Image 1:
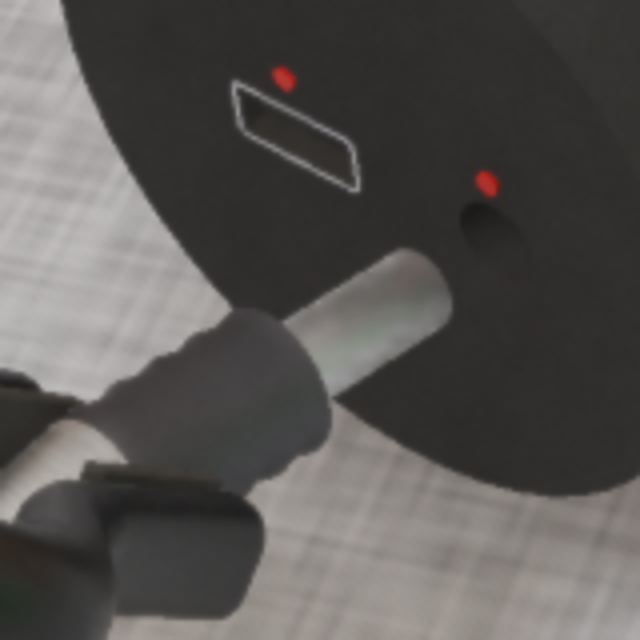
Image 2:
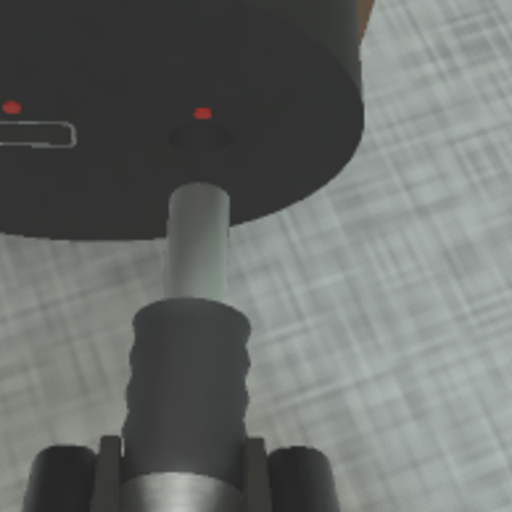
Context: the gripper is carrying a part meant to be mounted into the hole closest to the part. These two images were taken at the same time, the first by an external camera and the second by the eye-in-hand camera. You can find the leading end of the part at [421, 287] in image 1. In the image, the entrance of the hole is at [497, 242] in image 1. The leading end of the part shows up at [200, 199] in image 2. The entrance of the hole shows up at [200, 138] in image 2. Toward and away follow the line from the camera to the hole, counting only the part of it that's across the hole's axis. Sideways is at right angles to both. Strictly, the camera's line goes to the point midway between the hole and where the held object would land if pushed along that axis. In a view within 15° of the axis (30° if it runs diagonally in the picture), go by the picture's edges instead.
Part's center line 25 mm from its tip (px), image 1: [190, 433]
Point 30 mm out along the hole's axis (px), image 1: [247, 471]
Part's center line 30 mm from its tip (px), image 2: [183, 452]
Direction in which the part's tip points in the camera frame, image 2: [0.04, -0.79, 0.61]
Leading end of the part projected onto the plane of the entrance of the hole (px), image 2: [201, 129]
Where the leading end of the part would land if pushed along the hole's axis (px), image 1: [494, 221]
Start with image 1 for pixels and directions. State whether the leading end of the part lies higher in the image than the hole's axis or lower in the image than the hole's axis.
Higher
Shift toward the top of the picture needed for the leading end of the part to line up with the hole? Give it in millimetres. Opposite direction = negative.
-1
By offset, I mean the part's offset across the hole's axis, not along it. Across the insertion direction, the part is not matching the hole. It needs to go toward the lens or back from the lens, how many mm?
Back from the lens, 2 mm.
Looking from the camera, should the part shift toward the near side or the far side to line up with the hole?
Far side
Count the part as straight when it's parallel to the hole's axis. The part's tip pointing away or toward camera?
away
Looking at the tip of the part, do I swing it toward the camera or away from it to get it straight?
Toward
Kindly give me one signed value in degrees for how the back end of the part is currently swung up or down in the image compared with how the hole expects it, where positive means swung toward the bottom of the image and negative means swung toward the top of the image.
-8°
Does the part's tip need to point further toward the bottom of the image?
No
